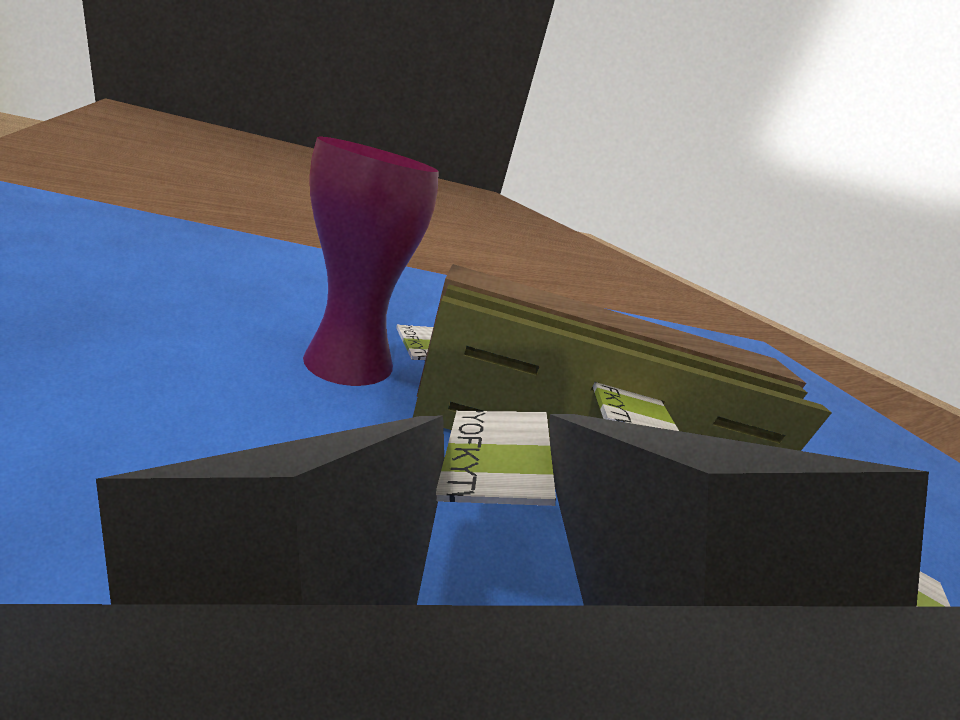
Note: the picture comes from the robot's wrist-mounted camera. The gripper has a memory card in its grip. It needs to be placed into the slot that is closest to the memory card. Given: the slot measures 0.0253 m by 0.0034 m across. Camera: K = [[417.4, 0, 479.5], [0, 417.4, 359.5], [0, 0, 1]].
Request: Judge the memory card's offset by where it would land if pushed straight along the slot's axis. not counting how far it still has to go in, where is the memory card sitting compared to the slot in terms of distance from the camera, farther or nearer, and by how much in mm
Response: farther, 0.8 mm

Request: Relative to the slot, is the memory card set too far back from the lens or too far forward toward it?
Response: Too far back from the lens, 0.8 mm.

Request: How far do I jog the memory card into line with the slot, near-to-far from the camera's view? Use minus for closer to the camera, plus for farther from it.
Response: -0.8 mm

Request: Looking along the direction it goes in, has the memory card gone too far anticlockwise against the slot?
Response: Yes

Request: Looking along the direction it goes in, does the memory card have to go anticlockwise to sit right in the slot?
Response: No

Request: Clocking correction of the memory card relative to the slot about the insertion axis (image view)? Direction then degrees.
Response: CW 17.6 deg

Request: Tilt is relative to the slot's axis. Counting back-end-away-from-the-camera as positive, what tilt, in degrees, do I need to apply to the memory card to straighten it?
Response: 2.0 degrees

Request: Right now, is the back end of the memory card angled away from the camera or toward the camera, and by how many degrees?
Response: Toward the camera, 2.0 degrees

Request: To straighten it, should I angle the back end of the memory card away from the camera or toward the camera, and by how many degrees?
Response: Away from the camera, 2.0 degrees
